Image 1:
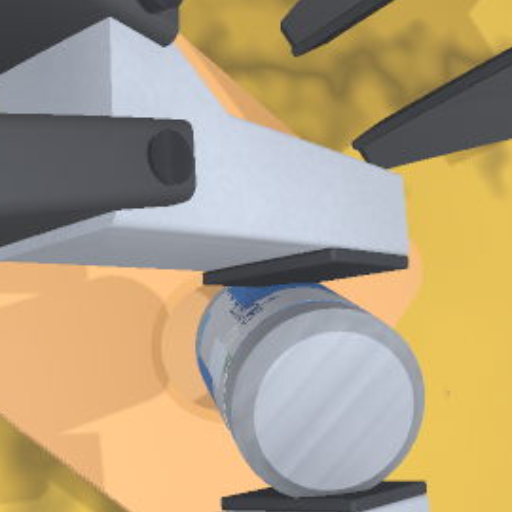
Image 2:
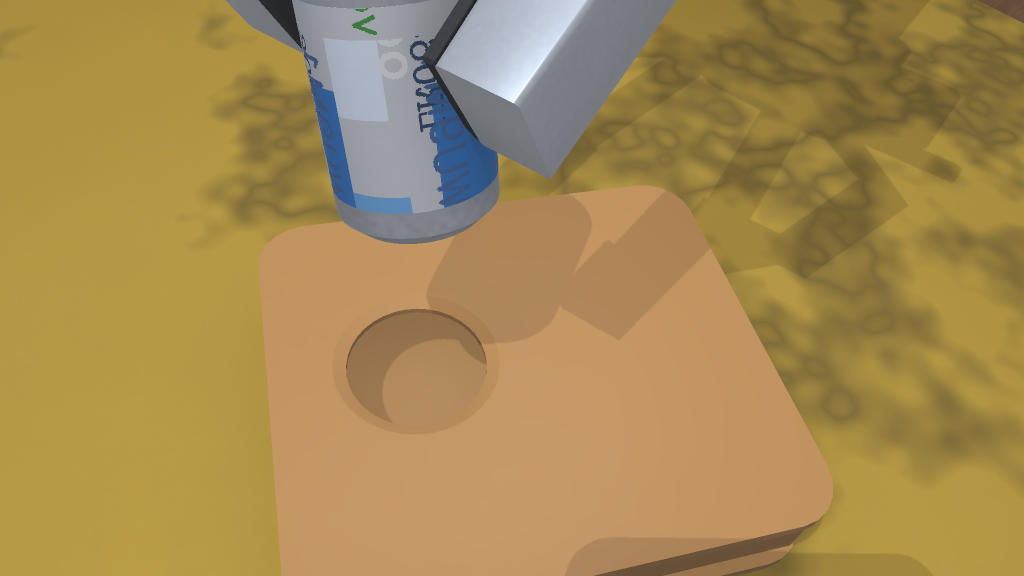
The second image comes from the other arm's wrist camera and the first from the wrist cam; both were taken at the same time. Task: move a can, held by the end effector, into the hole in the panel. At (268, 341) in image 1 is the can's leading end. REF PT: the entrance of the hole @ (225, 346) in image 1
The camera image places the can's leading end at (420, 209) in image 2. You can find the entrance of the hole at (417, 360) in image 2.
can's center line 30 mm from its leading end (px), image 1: (321, 397)
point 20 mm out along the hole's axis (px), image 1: (263, 337)
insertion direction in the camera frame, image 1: [-0.41, -0.01, 0.91]
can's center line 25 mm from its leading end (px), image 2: (392, 14)
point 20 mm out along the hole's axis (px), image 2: (415, 279)
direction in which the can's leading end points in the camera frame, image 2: [0.06, 0.82, 0.58]
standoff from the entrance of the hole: 30.6 mm
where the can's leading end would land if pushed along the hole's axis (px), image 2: (422, 344)
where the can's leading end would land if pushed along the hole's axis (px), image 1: (209, 354)
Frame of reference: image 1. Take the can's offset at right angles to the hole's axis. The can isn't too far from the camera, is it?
No, it isn't.
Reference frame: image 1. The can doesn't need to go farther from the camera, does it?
Yes, it does.
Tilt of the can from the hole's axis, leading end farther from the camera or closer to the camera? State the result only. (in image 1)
farther
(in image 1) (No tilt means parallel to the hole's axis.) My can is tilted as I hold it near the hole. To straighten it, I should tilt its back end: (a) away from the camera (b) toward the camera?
a
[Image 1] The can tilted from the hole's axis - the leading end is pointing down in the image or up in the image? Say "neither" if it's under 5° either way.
up
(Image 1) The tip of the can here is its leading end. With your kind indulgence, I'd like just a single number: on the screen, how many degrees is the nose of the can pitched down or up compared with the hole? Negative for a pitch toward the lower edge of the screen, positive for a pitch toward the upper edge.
+14°
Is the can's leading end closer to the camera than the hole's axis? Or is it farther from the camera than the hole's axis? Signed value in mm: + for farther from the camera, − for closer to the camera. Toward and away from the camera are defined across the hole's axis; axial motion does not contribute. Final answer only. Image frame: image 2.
3.1
